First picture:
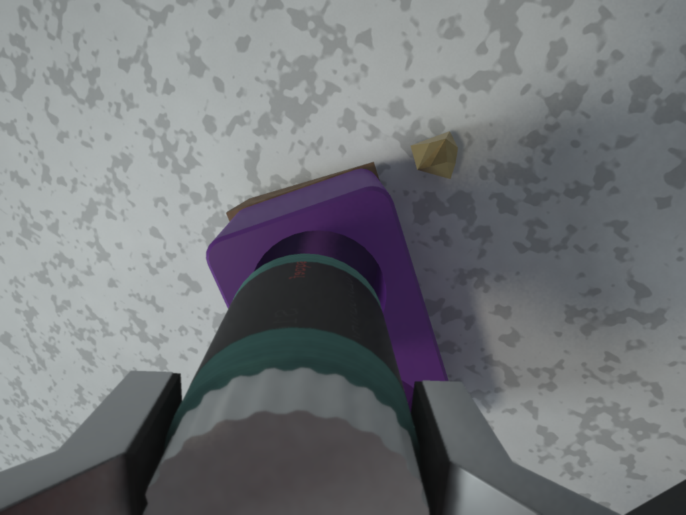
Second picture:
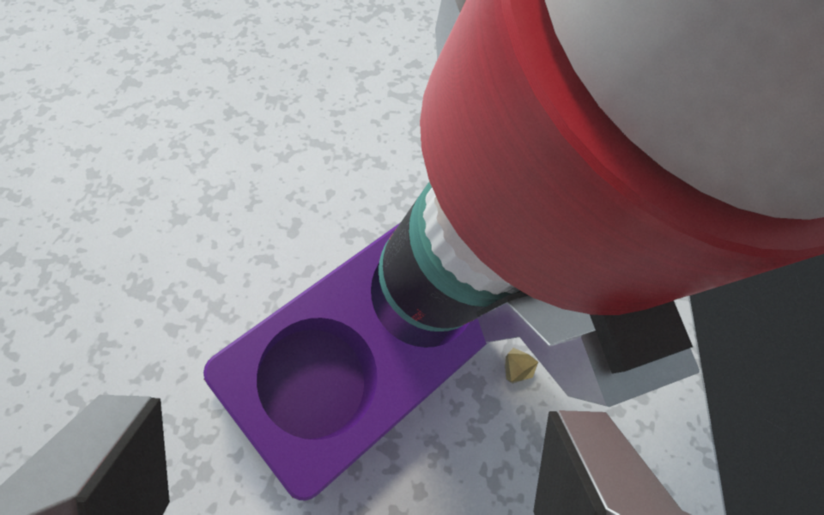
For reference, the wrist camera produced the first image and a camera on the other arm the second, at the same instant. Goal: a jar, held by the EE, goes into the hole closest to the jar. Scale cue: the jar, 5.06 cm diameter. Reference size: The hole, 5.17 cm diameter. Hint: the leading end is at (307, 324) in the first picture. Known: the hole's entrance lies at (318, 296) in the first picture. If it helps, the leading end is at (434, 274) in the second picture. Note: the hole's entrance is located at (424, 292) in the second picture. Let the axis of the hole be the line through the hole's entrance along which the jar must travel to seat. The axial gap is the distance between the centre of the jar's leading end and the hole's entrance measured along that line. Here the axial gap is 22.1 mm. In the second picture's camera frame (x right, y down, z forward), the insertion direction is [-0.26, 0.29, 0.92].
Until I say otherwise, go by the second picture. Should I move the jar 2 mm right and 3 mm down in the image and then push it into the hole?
Yes. It's already straight, so go ahead.

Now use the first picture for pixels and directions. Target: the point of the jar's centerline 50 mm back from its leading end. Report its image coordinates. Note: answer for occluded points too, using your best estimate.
(297, 423)

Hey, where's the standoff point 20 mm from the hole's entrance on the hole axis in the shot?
(317, 319)

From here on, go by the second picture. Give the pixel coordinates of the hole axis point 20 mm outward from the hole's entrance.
(437, 282)

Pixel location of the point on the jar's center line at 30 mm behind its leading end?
(457, 254)

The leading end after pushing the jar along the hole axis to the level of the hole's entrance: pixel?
(420, 286)

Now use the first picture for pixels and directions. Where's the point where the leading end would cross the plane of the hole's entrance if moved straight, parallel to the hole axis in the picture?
(309, 298)
